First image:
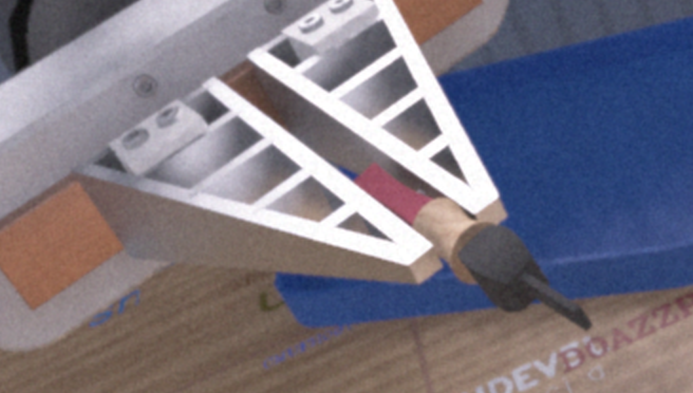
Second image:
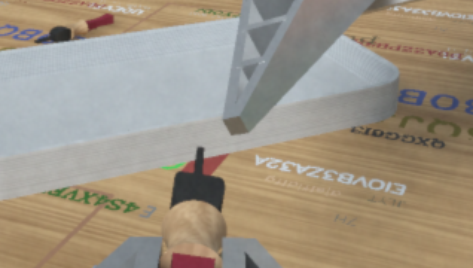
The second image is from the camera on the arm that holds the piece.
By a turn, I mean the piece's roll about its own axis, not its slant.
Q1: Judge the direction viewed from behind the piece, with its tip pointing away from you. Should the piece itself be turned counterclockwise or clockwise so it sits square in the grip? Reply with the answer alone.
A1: Counterclockwise
